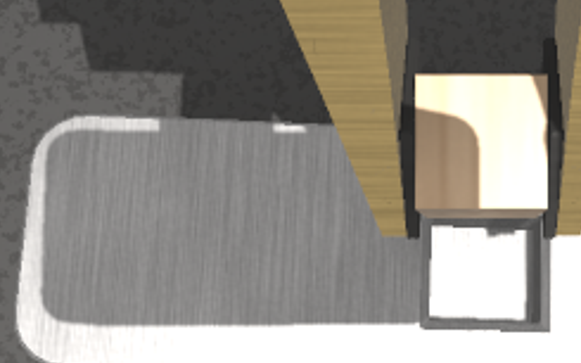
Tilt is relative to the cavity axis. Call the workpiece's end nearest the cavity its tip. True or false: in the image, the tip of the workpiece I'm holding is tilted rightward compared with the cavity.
True
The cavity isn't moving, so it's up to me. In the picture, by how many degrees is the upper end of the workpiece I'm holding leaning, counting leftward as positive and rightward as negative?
4°
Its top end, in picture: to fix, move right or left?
right
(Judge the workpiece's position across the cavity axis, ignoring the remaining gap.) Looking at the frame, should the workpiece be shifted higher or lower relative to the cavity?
Lower
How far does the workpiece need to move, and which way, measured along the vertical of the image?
12.4 mm toward the bottom
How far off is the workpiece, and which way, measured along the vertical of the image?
12.4 mm toward the top
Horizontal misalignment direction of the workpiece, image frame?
left
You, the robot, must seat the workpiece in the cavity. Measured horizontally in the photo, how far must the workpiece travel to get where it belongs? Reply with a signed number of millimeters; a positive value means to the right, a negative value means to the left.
+1.4 mm
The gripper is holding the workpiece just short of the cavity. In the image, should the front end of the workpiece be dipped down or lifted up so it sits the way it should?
down
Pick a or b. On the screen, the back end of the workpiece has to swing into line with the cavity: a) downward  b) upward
b
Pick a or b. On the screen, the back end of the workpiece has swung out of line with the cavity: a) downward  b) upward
a
